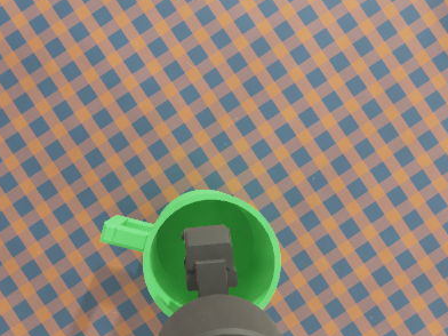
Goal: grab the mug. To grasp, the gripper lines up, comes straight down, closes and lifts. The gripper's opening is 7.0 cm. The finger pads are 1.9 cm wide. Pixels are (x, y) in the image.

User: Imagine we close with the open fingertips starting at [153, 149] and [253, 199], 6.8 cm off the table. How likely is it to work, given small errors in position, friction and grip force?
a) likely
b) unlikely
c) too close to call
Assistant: b
